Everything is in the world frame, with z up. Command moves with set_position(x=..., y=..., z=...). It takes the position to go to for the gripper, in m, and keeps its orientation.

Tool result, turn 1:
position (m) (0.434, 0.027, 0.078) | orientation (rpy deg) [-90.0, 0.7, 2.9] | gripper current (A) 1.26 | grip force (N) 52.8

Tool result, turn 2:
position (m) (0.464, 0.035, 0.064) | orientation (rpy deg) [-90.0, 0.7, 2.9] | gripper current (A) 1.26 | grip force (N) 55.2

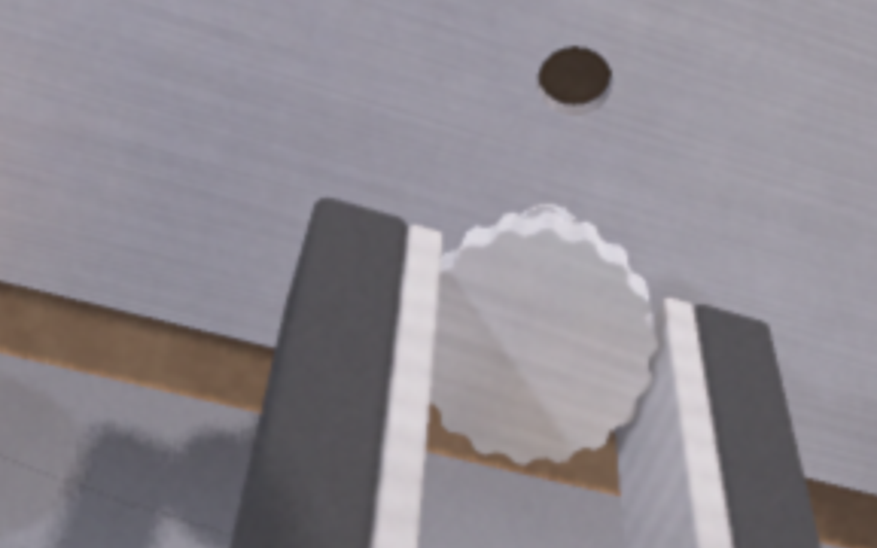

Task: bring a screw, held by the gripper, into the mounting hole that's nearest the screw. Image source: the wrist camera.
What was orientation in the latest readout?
[-90.0, 0.7, 2.9]
